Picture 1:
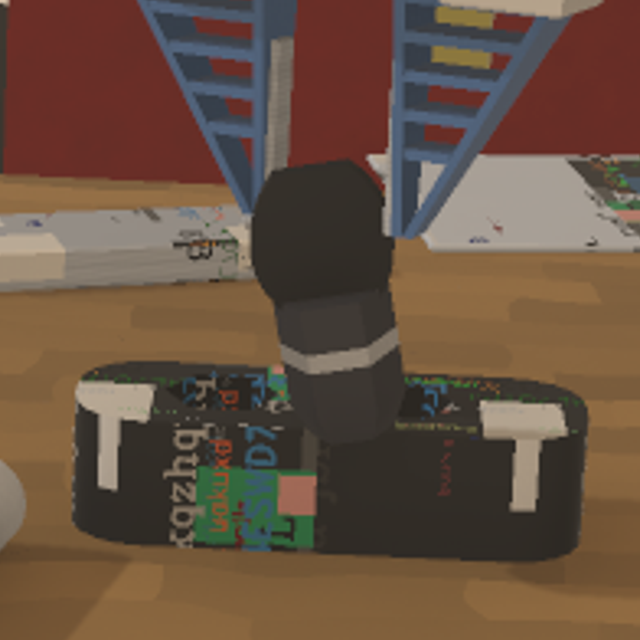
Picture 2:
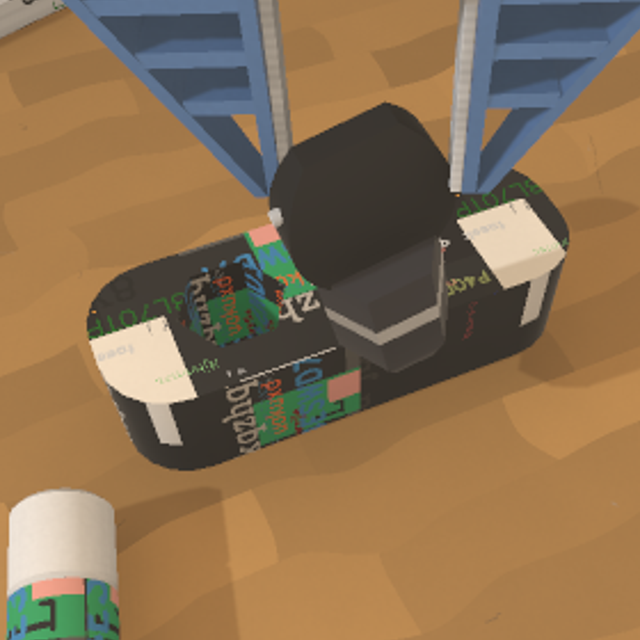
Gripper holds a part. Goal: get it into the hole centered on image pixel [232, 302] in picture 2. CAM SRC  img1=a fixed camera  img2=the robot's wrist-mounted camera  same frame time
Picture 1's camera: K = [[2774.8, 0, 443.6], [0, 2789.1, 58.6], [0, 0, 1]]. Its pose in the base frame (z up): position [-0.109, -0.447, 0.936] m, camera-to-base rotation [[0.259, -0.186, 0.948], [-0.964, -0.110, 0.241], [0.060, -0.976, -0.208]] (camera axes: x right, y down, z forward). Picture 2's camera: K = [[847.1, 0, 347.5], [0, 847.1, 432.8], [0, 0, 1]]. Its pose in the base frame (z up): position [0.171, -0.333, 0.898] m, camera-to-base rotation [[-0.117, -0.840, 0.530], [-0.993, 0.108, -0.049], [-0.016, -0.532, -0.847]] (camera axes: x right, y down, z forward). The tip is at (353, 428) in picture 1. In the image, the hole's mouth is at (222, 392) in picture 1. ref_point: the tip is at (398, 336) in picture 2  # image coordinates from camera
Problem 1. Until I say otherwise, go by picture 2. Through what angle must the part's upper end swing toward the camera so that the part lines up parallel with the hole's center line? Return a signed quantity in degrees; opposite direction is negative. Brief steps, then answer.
If it were straight, the part would be seen about 39° from end-on
It's seen about 33° from end-on
Its upper end leans 39 - 33 = 6° toward the camera, so its tip points away from the camera
Answer: -6

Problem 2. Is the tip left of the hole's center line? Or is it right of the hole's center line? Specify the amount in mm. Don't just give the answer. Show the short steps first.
Tip at (398, 336), hole at (232, 302)
Gap along the axis ≈ 1.3 mm
Pushed straight in, it lands at (398, 342)
Its miss has a component of 162.7 px right
Scale that way ≈ 6.98 px/mm
Offset = 162.7 / 6.98 = 23.3 mm
Answer: Right, 23.3 mm

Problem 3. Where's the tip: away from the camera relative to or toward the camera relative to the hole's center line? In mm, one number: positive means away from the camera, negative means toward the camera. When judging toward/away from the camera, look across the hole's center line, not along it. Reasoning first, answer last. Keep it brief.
Picture 2: tip at (398, 336), hole at (232, 302)
Picture 1: tip at (353, 428), hole at (222, 392)
Let g be the gap along the axis, d the offset away from picture 2's camera, and s the offset to the right in picture 2
s ≈ 23.3 mm
In picture 2 it looks -8.7 mm out along the axis: 0.67 g + 0.74 d - 0.1 s = -8.7
In picture 1 it looks -4.4 mm out along the axis: 0.95 g + 0.31 d - 0.11 s = -4.4
Solving: g = 1.2 mm, d = -9.7 mm
Answer: -9.7

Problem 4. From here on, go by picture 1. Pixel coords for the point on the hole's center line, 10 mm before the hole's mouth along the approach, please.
(225, 325)

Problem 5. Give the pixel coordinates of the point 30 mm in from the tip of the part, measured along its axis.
(319, 223)

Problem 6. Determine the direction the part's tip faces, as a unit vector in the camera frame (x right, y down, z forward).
[0.15, 0.96, 0.24]

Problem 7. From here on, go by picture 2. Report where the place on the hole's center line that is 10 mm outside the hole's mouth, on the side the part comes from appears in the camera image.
(222, 253)

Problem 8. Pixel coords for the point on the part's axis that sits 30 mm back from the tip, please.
(359, 190)

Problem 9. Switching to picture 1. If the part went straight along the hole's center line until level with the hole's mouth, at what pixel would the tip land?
(353, 437)

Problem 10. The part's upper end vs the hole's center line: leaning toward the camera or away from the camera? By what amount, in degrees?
Toward, 1 degree
